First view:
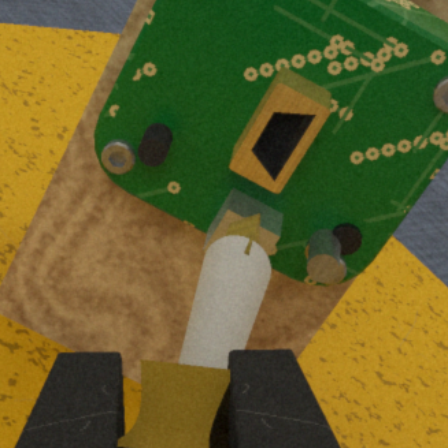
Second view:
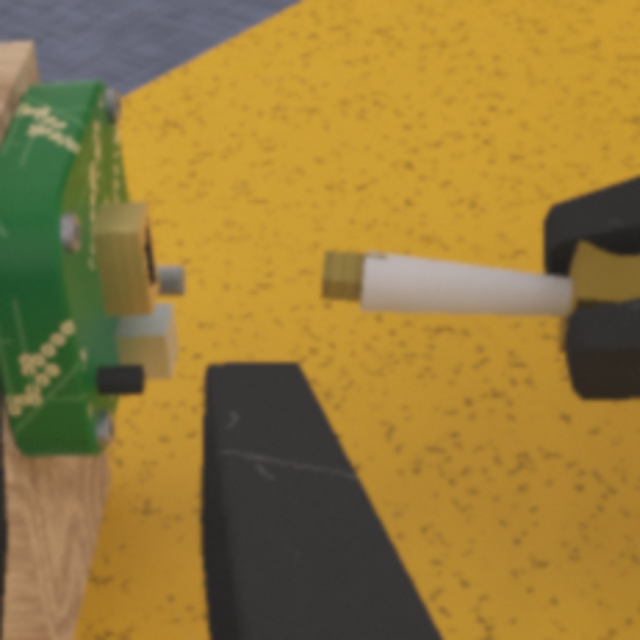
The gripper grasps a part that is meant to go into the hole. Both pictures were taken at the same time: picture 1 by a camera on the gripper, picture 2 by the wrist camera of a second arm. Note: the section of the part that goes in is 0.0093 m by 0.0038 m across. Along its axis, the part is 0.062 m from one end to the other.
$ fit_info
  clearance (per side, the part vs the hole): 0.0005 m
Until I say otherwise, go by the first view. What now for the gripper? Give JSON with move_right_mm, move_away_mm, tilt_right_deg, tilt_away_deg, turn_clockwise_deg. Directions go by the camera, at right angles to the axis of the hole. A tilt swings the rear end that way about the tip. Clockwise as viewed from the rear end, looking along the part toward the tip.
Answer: {"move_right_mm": 2.0, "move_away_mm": -3.8, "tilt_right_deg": 4, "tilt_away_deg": -7, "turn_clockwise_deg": 28}
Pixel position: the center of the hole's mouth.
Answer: (278, 140)
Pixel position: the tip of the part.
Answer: (245, 241)
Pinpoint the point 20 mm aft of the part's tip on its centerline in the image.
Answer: (215, 338)
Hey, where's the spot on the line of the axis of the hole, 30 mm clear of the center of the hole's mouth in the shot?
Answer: (263, 235)
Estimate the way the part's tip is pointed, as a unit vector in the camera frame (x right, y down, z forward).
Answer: [0.23, -0.65, 0.73]
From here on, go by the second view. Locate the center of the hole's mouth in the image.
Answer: (149, 258)
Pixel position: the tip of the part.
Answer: (322, 278)
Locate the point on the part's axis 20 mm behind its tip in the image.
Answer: (461, 289)
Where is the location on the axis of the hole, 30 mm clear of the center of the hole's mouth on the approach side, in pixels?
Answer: (354, 249)
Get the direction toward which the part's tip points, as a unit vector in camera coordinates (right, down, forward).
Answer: [-0.98, -0.09, 0.17]
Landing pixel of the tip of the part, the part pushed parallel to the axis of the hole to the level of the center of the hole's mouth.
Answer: (152, 285)
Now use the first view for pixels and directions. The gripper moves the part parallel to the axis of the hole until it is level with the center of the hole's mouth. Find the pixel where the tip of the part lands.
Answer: (260, 162)
